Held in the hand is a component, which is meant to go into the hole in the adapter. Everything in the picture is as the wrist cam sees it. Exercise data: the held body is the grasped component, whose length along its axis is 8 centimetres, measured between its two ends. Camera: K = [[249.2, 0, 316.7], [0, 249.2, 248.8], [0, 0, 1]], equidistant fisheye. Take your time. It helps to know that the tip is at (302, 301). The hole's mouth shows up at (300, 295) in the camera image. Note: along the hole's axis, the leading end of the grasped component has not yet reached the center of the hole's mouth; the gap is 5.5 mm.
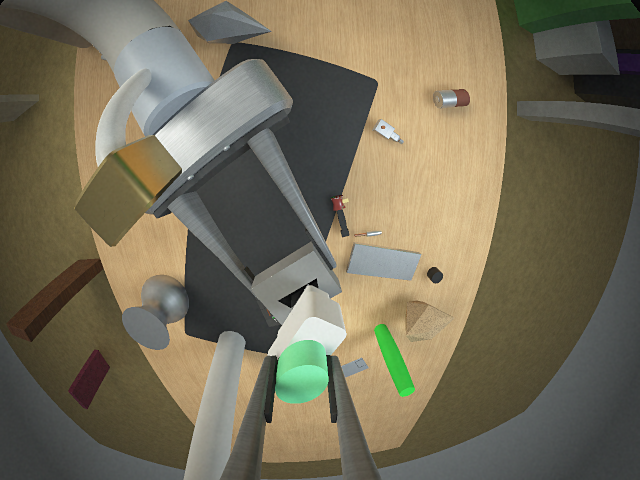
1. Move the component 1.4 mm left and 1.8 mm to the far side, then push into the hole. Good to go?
No. That move goes the wrong way. Twist the component 27 deg clockwise, as seen from its back end. Move the component 1.4 mm left and 1.8 mm to the near side. Then push it straight in.

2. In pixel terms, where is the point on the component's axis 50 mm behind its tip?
(301, 346)

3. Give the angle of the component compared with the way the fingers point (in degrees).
0 deg

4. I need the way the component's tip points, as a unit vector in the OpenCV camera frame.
[-0.04, -0.33, 0.94]

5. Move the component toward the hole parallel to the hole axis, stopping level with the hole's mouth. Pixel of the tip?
(302, 297)
